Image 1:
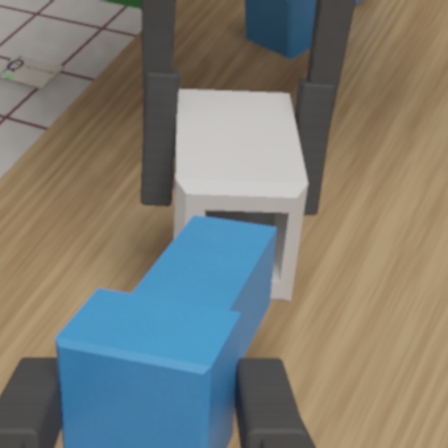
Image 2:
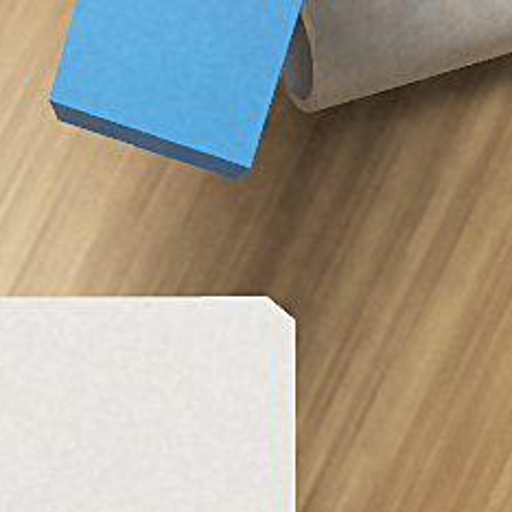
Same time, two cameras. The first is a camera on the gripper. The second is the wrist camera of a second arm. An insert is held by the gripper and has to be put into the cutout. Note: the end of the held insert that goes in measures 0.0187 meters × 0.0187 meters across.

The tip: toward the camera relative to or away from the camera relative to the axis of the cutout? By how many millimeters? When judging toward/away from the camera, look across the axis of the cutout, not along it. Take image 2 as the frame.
6 mm toward

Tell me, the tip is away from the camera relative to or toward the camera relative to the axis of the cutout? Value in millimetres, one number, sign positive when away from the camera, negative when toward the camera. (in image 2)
-6

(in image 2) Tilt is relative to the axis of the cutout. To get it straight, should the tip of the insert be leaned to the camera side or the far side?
Lean it 8° to the camera side.

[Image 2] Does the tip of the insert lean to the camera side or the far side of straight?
It leans to the far side, by 8°.

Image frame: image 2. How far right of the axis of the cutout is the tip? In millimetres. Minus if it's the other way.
4

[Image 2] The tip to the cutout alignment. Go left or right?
left

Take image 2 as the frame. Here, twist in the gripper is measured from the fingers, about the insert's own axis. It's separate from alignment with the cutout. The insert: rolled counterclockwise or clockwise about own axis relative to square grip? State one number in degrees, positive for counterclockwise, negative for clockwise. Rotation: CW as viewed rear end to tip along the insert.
-1

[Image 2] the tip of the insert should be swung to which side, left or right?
right

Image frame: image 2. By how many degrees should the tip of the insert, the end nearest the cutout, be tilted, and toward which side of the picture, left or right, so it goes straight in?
18° to the right
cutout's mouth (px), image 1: [243, 247]
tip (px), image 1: [232, 260]
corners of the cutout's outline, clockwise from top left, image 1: [205, 209], [289, 212], [279, 282], [200, 279]
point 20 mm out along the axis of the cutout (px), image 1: [248, 295]
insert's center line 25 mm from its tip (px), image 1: [200, 311]
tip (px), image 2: [148, 142]
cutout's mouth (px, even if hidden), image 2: [112, 313]
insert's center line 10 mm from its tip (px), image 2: [180, 35]
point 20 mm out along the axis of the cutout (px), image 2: [110, 106]
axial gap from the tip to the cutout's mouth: 15 mm
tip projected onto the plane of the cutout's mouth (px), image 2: [150, 306]
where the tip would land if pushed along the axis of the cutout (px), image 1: [229, 224]

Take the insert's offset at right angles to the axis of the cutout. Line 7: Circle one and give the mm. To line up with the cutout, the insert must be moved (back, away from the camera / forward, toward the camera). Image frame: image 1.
Back, away from the camera, 7 mm

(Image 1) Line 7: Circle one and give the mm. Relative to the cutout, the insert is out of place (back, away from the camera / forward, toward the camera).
Forward, toward the camera, 7 mm
